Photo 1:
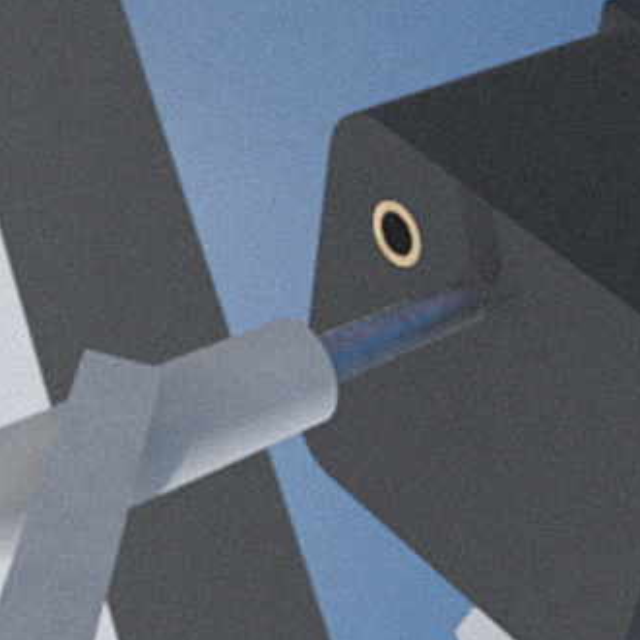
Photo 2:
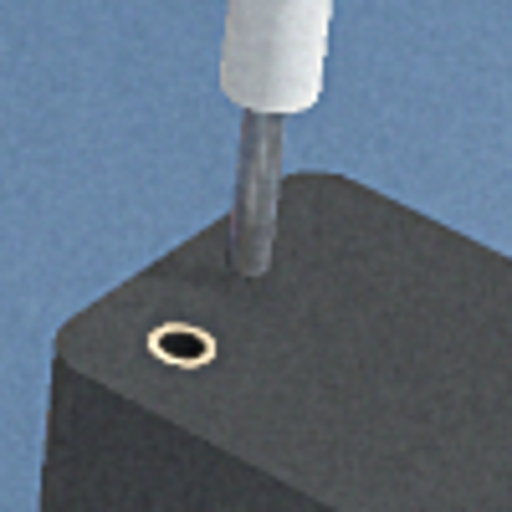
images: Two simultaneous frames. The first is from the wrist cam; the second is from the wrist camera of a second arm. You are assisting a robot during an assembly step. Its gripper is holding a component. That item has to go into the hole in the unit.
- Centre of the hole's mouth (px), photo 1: [396, 233]
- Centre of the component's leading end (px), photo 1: [475, 297]
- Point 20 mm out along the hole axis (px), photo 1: [208, 309]
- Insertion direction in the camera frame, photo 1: [0.62, -0.32, 0.72]
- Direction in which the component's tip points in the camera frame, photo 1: [0.64, -0.30, 0.71]
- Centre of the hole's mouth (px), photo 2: [182, 345]
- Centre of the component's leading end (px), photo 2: [246, 268]
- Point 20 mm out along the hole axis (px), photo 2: [209, 139]
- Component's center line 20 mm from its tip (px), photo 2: [271, 64]
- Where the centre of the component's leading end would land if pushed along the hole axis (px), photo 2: [243, 286]
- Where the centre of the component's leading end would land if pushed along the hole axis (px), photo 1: [490, 290]
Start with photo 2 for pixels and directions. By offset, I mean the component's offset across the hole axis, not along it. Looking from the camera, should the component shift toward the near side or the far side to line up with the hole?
Near side
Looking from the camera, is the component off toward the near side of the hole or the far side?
Far side
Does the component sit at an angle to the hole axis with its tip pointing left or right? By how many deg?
Right, 1°
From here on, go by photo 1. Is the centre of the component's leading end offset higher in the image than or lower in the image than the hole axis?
Lower
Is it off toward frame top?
No
